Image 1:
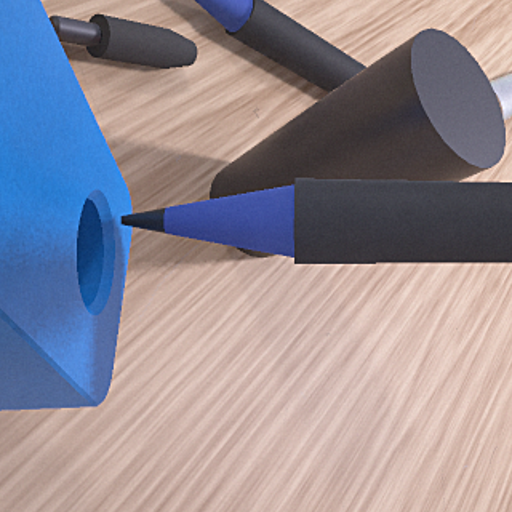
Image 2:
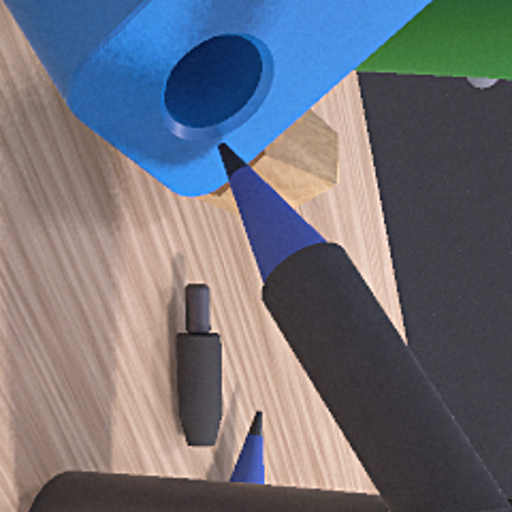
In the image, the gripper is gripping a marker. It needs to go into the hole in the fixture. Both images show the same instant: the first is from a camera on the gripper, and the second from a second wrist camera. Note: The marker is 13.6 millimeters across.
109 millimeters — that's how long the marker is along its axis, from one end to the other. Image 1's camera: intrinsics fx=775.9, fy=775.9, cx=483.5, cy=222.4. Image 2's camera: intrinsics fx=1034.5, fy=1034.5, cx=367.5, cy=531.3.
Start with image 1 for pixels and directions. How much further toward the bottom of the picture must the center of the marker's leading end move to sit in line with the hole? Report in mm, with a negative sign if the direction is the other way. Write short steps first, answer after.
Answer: Leading end at (121, 220), hole at (97, 252)
Gap along the axis ≈ 1.1 mm
Pushed straight in, it lands at (114, 220)
Its miss has a component of 31.9 px toward the top of the picture
Scale that way ≈ 6.85 px/mm
Offset = 31.9 / 6.85 = 4.7 mm
=> 4.7
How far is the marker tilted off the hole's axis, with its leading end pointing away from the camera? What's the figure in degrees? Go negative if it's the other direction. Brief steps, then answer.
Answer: Leading end at (121, 220)
50 mm back along its center line: (447, 222)
If it were straight, that would be at (448, 220)
The difference has a component of 1.1 px further from the camera
At about 0.85 px/mm, that's 1.1 / 0.85 = 1.3 mm
Its rear end leans asin(1.3 / 50) = 1° that way, so its leading end points nearer to the camera
=> -1
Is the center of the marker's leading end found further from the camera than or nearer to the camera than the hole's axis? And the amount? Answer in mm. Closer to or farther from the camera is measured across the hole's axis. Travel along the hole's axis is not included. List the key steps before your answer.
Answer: Image 1: leading end at (121, 220), hole at (97, 252)
Image 2: leading end at (221, 146), hole at (218, 89)
Let g be the gap along the axis, d the offset away from image 1's camera, and s the offset downward in image 1
s ≈ -4.7 mm
In image 1 it looks 3.3 mm out along the axis: 0.96 g + 0.27 d + 0.01 s = 3.3
In image 2 it looks -4.2 mm across the axis (right is positive): -0.83 d - 0.56 s = -4.2
Solving: g = 1.2 mm, d = 8.2 mm
=> 8.2 mm further
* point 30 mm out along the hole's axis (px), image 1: (315, 250)
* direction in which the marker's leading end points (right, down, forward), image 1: [-0.98, -0.01, -0.21]
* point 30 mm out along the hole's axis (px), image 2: (325, 246)
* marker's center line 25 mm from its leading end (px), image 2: (302, 274)
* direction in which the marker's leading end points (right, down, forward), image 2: [-0.49, -0.82, 0.29]
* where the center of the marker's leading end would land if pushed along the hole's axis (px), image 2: (218, 141)
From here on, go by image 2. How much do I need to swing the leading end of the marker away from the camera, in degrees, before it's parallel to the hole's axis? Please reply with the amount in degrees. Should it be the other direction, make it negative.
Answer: 1
